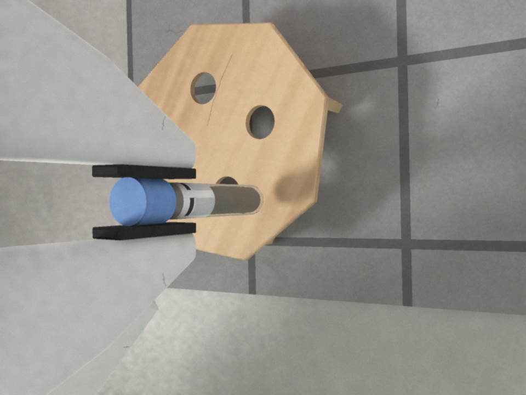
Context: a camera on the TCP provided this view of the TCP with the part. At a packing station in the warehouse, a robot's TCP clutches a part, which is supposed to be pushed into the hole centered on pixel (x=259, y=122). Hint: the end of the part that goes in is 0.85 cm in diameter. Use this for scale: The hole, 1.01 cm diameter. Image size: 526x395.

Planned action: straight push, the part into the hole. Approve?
Not yet. Shift the part 23 mm toward the top of the picture and 4 mm away from the viewer. Then push it straight in.

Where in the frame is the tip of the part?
(251, 199)

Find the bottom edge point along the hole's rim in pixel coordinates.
(258, 139)

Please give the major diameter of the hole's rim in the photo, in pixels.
34

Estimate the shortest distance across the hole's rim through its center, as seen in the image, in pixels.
29

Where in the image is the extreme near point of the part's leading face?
(263, 201)

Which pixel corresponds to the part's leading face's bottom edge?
(250, 213)

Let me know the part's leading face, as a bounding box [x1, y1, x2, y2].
[240, 186, 263, 213]

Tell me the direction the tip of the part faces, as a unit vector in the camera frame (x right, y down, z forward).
[0.49, -0.01, 0.87]

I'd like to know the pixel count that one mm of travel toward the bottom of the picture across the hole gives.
3.4

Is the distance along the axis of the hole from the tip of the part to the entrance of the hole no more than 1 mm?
No

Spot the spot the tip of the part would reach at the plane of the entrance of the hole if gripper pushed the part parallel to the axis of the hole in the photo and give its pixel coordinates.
(263, 199)
